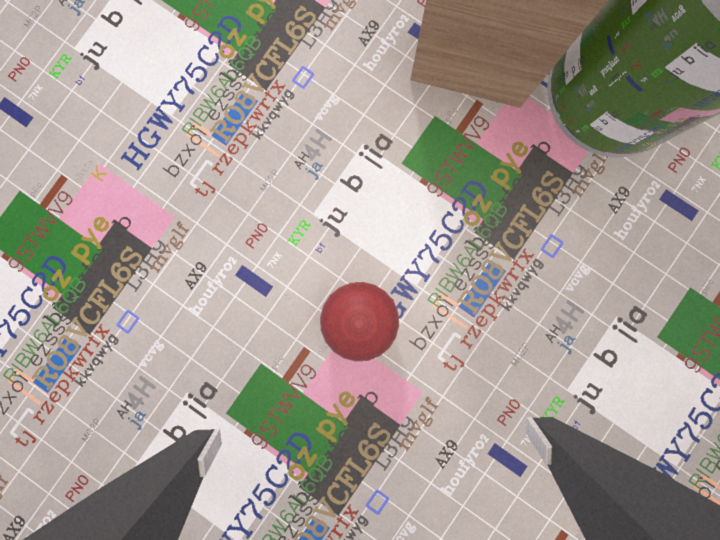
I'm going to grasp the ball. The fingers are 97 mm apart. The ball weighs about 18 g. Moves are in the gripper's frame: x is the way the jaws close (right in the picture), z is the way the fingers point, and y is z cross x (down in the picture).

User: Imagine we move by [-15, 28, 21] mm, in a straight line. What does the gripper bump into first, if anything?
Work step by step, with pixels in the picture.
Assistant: Path of the gripper's tip: [372, 430] to [335, 469]
Height above the table: 96 mm to 68 mm
Nothing is in the way.
Answer: Nothing

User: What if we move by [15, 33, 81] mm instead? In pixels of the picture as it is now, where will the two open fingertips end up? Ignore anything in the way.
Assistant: [306, 403] and [497, 396]
